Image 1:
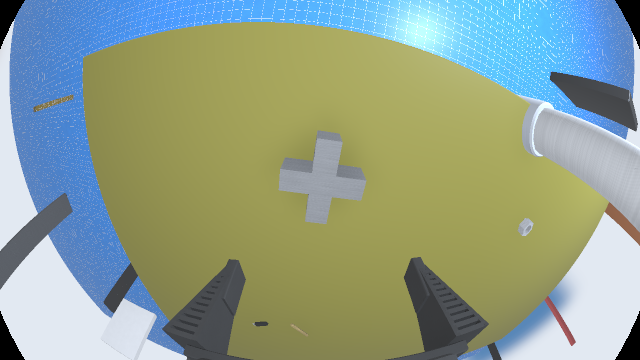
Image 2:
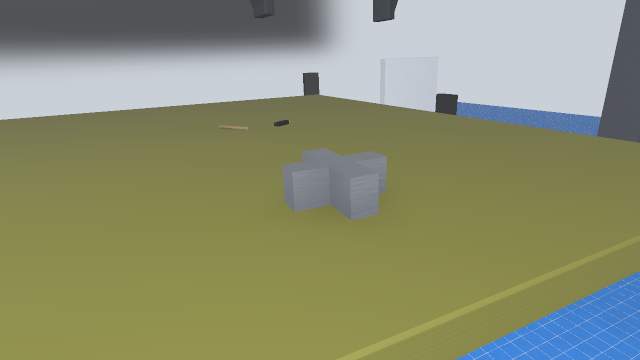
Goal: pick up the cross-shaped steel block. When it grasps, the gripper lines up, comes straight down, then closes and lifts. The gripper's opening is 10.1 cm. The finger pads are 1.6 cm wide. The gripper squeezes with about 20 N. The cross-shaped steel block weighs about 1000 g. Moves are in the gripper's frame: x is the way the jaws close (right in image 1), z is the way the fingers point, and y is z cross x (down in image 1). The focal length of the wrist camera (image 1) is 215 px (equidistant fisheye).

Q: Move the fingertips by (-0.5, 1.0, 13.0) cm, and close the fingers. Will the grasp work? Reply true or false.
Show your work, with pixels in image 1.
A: Open fingertips: (274, 186) and (363, 186)
Their height above the table: 1.4 cm
Way in: clear.
The fingers overlap it by 1.9 cm from their tips.
Width at the pads: 8.8 cm
Once gripped, the pads press on it about 5° from head-on.
Weight: about 1000 g
Center of mass: (322, 178), 1.2 cm horizontally from the middle of where it's gripped
The pads can hold that.
Answer: true

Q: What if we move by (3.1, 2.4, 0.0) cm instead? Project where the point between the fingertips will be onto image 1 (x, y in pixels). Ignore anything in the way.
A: (370, 293)

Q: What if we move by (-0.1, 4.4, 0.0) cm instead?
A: (324, 309)

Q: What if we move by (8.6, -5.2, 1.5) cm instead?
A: (466, 181)

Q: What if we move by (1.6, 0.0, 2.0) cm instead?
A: (349, 250)
